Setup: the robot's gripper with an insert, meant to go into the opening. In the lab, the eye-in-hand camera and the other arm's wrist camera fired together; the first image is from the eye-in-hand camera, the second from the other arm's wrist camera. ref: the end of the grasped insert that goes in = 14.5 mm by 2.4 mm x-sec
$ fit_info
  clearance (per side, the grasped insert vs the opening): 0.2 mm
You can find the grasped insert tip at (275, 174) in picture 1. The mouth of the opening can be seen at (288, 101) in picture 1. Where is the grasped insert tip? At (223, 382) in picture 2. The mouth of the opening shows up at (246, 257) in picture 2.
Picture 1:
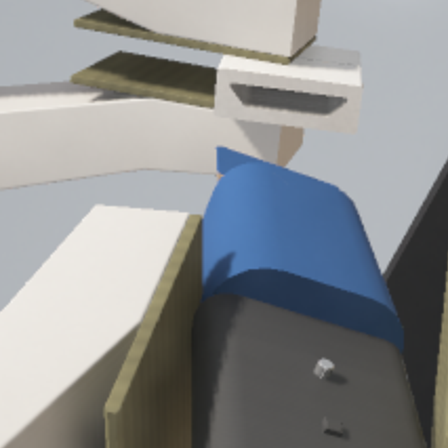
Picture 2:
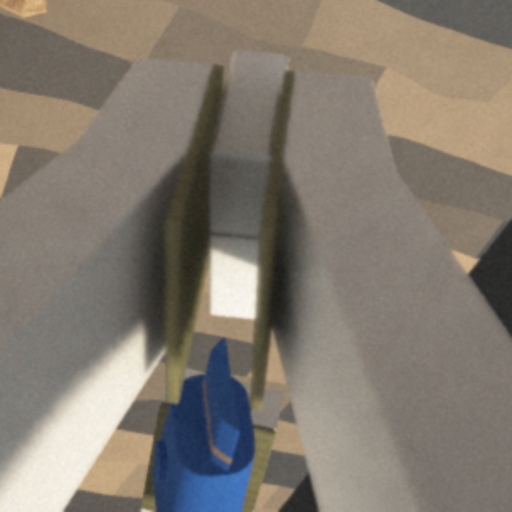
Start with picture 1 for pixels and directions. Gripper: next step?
Tilt the insert's tail end 6° to the left and 9° toward the top of the picture, pivoting on its tip. Turn it 15° anticlockwise, as seen from its tail end. Shift the insert 1 mm to the right and 3 mm toward the top of the picture. Then slide it straight in.
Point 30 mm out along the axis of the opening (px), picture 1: (276, 166)
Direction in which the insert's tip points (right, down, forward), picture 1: [-0.15, -0.50, 0.85]
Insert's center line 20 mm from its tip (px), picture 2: (206, 449)
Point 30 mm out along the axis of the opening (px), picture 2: (242, 409)
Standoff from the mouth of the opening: 24 mm
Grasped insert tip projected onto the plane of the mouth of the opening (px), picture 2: (224, 256)
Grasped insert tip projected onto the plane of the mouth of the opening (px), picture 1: (284, 121)

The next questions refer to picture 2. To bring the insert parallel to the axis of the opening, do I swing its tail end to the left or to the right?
Right

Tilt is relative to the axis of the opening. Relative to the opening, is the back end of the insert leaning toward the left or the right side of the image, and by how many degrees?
Toward the left side, 7 degrees
